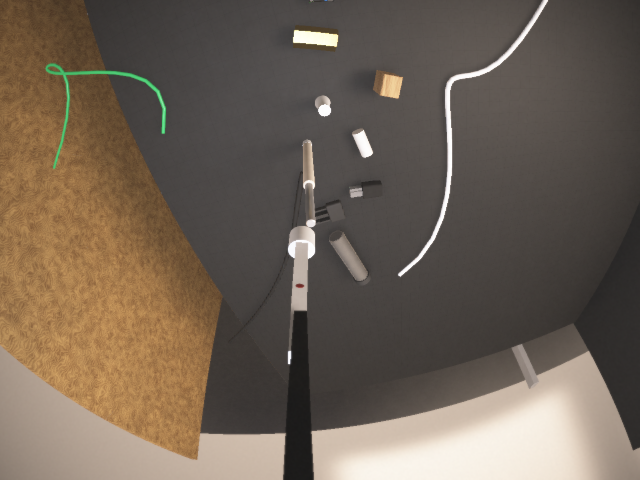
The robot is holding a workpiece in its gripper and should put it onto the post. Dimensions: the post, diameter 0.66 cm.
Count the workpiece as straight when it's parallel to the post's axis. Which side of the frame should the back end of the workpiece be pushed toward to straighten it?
Right

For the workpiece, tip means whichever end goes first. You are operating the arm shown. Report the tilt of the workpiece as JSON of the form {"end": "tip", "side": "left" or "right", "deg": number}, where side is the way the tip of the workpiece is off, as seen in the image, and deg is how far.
{"end": "tip", "side": "right", "deg": 3}

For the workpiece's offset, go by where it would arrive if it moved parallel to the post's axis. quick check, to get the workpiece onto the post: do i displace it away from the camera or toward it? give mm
toward the camera, 2.5 mm

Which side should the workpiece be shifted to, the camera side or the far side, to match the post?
The camera side, 2.5 mm.

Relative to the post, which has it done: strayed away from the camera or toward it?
away

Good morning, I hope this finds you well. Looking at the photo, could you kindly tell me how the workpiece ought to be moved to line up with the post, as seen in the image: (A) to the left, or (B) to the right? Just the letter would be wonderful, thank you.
B

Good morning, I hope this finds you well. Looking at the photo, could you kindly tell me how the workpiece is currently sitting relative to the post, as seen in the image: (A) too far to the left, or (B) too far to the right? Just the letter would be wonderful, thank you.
A
